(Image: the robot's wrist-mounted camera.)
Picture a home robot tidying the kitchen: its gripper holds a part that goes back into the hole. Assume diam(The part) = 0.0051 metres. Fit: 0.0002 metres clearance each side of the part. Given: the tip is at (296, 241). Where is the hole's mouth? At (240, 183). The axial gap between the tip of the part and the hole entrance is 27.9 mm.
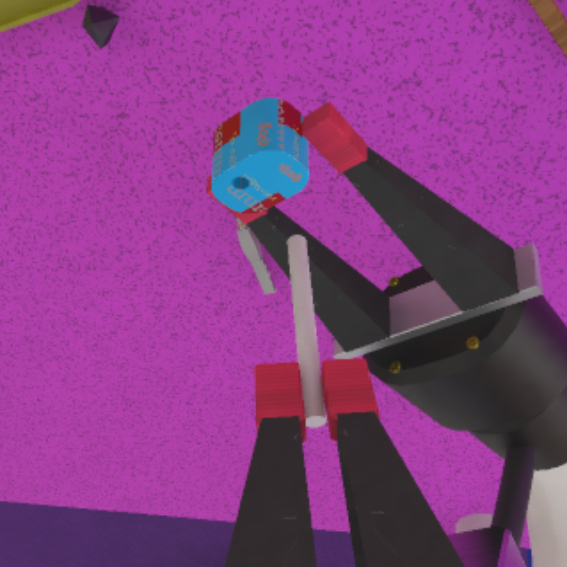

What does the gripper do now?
Tilt the part's back end 3° left and 10° away from the camera, pivoting on its tip. Shift the part 15.9 mm left and 10.0 mm away from the camera. Then guide it straight in.
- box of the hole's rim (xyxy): [231, 177, 249, 189]
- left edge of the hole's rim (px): (231, 183)
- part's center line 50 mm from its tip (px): (312, 398)
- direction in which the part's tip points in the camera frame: [-0.06, -0.84, 0.54]
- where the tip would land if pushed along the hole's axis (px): (295, 159)
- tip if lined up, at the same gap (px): (239, 262)
